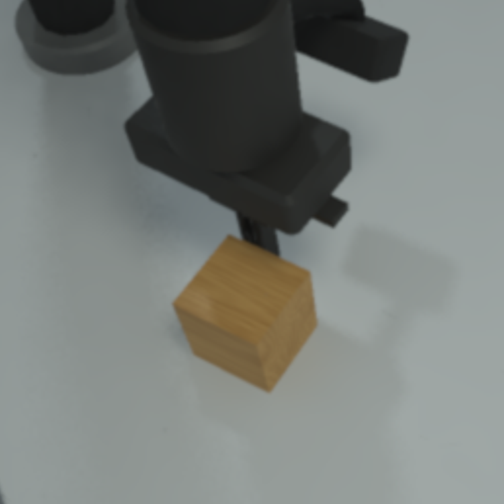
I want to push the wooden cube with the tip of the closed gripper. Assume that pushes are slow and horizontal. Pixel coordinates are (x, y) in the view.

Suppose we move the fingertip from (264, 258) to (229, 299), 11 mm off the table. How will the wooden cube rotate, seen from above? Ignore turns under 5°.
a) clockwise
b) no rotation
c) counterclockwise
c
